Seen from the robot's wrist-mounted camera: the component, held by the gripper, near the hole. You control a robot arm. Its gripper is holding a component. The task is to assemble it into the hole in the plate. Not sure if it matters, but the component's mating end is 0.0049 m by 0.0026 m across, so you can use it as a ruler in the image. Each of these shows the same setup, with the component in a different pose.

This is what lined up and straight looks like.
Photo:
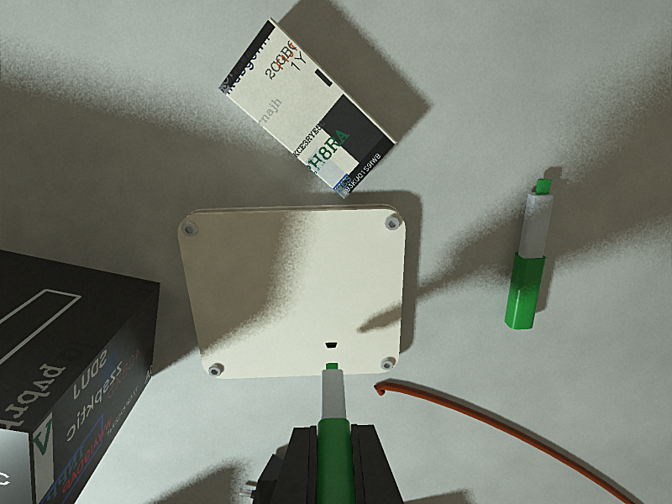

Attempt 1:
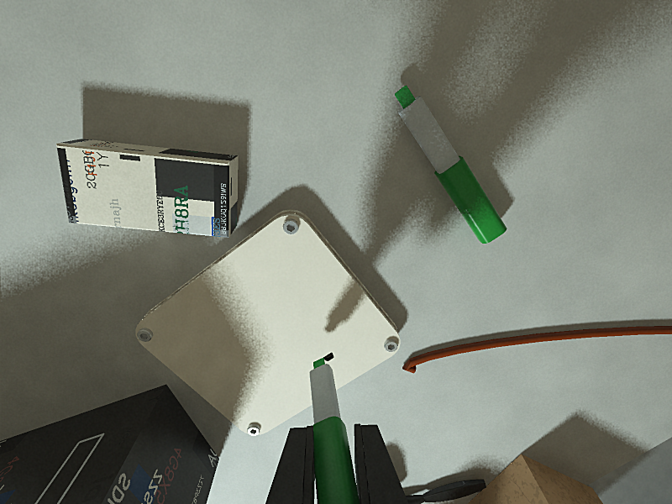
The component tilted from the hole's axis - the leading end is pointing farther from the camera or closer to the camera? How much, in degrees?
3.6° closer
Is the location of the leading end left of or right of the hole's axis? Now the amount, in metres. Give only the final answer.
0.004 m left
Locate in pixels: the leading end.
(319, 361)
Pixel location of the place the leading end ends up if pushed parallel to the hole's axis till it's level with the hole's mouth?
(319, 348)

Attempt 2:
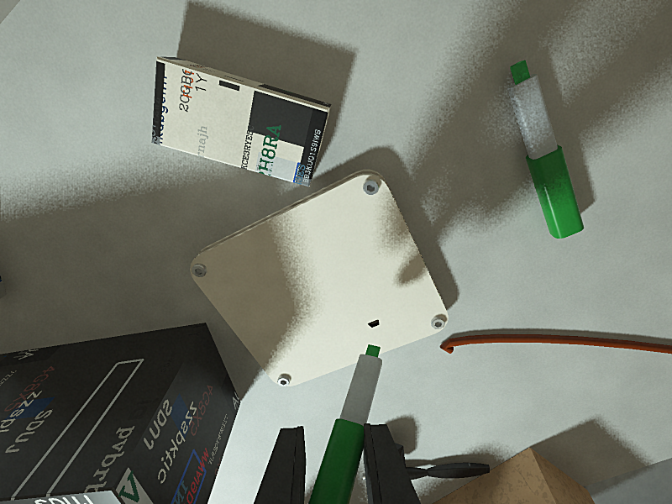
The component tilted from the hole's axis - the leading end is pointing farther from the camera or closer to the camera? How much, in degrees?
15.0° closer
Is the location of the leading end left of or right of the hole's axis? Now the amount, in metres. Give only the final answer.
0.001 m left
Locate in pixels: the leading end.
(374, 347)
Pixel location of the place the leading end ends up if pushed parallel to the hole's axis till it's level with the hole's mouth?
(372, 318)

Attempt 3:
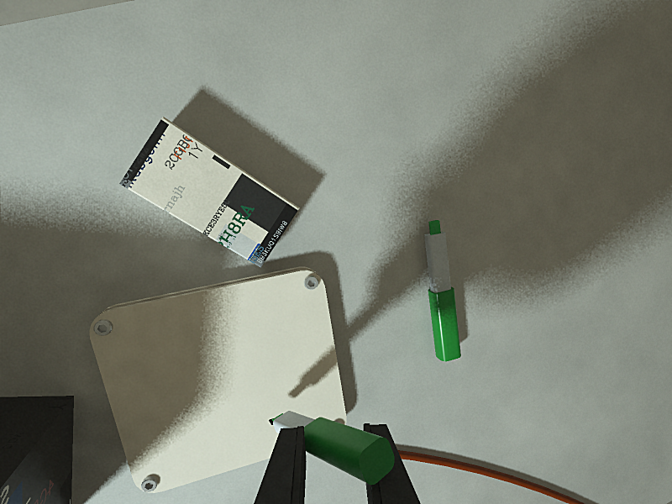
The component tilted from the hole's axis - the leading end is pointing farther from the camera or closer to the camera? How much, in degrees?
18.4° farther
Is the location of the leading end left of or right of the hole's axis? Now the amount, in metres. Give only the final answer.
0.001 m right
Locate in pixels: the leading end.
(278, 419)
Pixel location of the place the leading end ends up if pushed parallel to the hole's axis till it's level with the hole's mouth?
(276, 408)

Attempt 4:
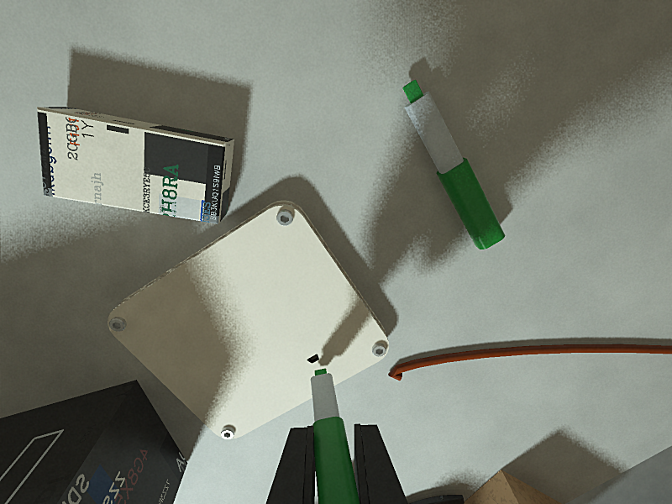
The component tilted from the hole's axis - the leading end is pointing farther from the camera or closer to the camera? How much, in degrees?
3.6° farther
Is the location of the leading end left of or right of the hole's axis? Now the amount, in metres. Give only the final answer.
0.003 m right
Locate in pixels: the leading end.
(320, 371)
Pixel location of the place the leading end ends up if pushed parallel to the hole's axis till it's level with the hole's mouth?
(320, 368)

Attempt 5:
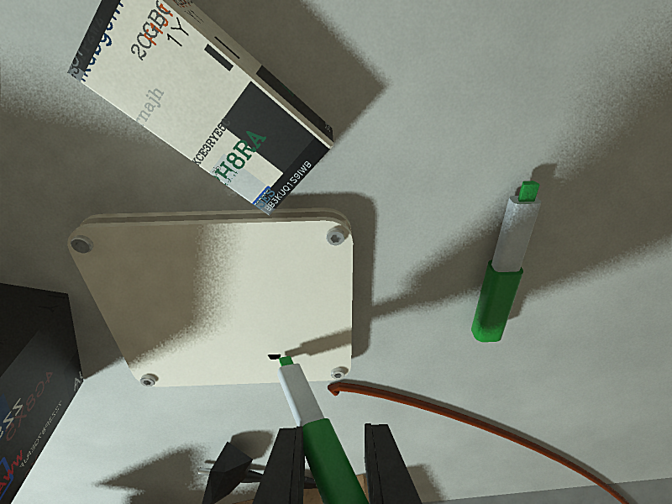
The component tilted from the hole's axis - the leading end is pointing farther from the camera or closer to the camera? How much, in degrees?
4.5° farther
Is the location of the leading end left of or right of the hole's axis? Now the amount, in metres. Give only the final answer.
0.004 m right
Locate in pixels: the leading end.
(284, 359)
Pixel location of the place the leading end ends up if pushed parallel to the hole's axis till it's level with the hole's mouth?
(284, 356)

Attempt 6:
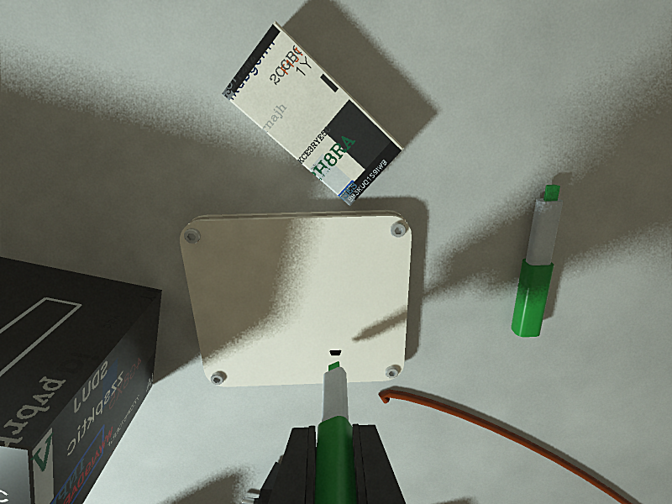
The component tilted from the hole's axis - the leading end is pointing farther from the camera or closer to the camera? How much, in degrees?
0.0°
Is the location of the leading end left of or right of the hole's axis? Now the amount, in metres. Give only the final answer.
0.000 m
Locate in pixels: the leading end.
(334, 365)
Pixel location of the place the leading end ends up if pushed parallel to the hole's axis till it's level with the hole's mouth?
(334, 349)

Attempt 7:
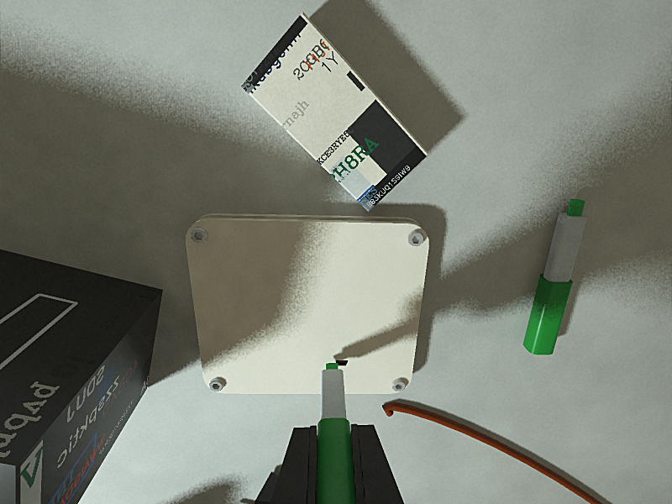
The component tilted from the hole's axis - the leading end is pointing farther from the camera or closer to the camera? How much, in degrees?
0.0°
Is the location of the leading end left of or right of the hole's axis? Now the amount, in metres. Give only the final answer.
0.004 m left
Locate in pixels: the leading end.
(331, 365)
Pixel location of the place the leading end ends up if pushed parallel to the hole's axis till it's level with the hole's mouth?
(331, 360)
